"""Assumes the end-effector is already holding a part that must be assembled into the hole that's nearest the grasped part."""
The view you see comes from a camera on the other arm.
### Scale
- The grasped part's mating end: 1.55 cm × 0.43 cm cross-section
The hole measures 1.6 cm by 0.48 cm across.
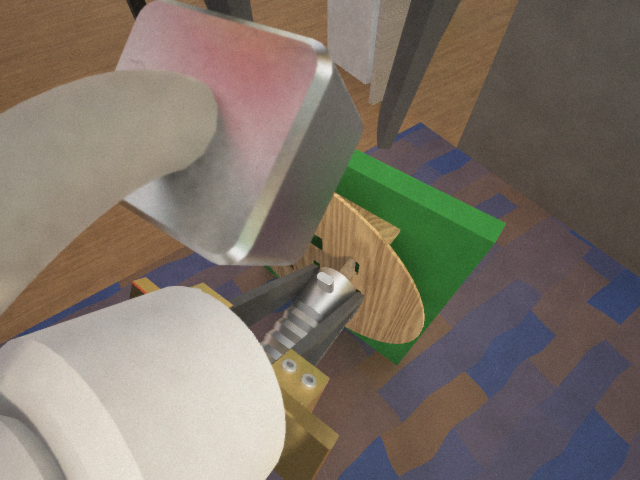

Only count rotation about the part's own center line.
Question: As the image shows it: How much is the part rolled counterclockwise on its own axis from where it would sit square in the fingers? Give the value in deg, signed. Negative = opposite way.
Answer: 3
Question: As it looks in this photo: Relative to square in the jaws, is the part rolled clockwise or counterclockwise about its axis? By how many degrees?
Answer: Counterclockwise, 3°
